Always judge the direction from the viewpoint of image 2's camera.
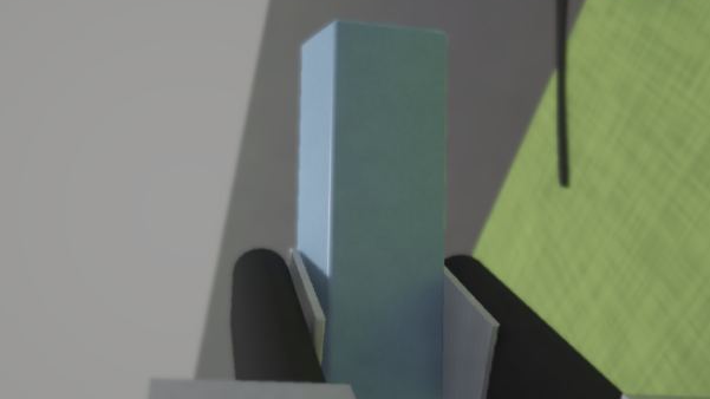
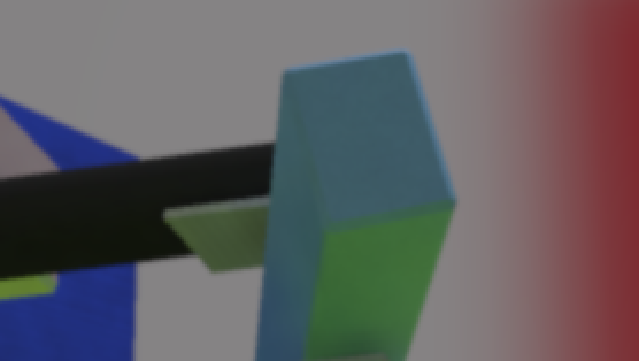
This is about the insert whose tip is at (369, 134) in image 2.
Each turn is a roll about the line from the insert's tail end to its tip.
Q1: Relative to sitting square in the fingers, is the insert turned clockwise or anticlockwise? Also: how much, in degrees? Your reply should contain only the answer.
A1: 13.2 degrees anticlockwise
